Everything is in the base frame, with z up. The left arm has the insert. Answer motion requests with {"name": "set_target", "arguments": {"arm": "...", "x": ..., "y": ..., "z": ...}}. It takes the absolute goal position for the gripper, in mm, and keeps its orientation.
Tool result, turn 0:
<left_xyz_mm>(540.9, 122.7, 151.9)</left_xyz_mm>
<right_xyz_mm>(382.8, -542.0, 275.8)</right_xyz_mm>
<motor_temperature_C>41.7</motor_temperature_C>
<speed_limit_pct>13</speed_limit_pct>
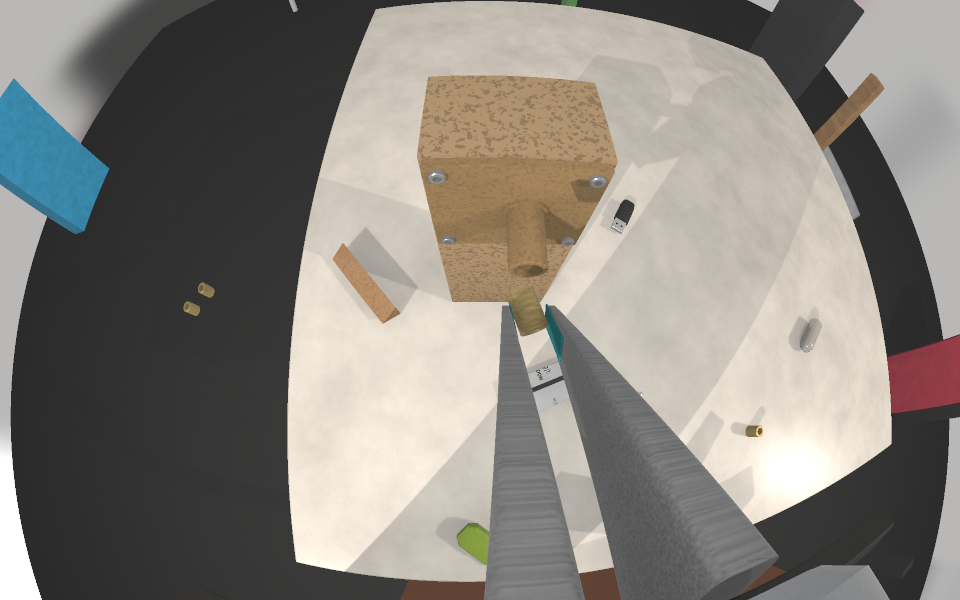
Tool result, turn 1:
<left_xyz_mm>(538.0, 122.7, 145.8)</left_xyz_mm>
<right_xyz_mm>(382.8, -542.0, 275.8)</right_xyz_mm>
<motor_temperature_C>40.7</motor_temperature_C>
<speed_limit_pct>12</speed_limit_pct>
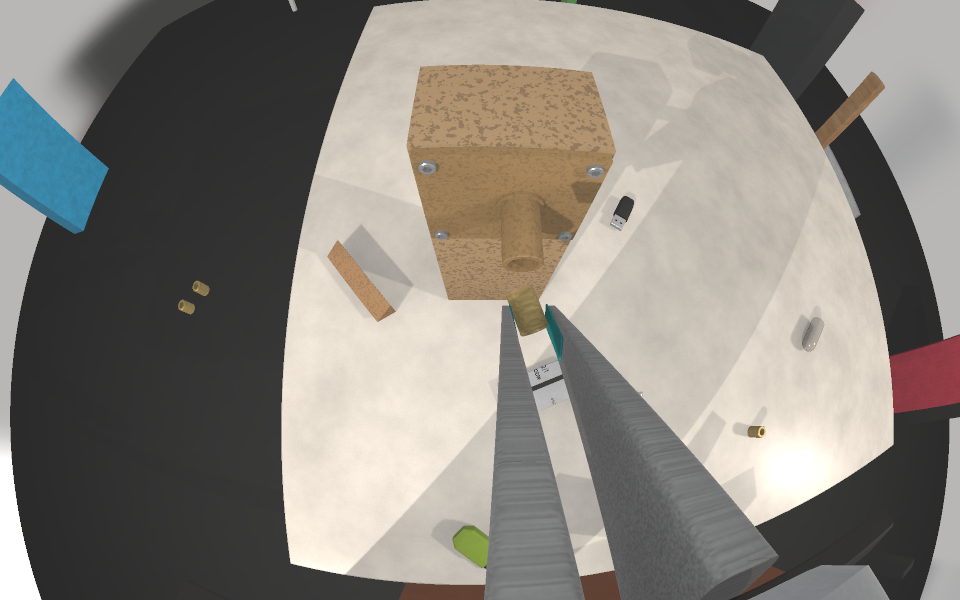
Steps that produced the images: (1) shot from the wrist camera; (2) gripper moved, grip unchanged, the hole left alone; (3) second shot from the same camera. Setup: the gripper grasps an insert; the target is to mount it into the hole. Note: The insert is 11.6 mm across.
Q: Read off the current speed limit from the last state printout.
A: 12%
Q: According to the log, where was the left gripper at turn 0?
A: (540.9, 122.7, 151.9)
